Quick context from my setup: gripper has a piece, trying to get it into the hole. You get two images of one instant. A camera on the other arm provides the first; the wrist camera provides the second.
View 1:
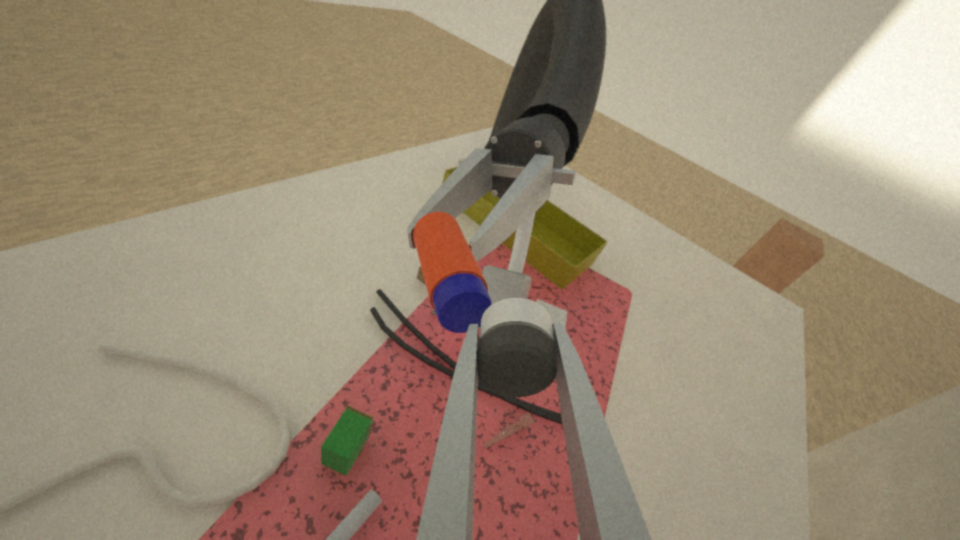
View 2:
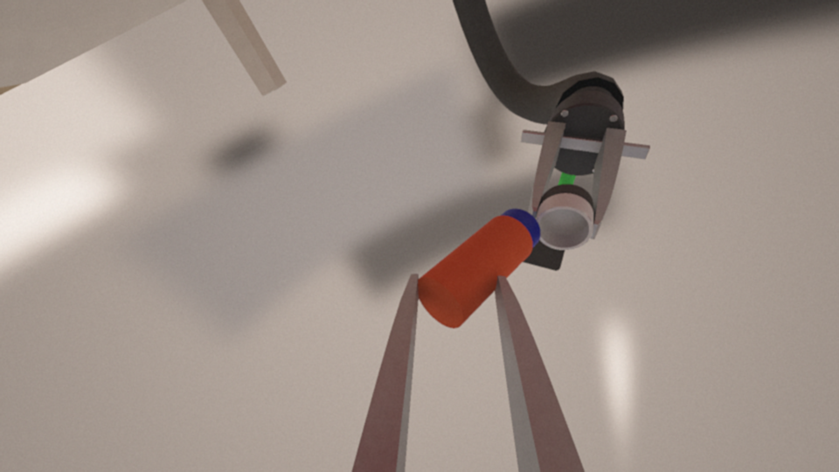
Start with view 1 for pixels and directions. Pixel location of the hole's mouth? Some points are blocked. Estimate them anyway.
x=516, y=324
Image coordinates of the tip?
x=466, y=313
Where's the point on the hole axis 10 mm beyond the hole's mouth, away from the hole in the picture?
x=516, y=307
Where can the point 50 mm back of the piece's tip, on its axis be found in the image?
x=442, y=250
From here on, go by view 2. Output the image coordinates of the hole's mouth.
x=562, y=229
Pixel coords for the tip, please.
x=520, y=227
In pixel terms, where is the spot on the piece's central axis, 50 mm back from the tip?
x=464, y=278
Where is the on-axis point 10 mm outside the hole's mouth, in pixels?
x=561, y=240
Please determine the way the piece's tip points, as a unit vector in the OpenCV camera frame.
[0.68, -0.48, 0.56]
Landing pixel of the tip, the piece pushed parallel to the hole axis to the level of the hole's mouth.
x=521, y=223
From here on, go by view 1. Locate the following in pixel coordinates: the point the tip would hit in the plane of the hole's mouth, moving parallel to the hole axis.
x=464, y=319
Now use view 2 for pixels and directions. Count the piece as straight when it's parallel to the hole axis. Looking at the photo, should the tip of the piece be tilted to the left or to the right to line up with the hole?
To the left.
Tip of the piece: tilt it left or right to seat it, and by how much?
Left by 20°
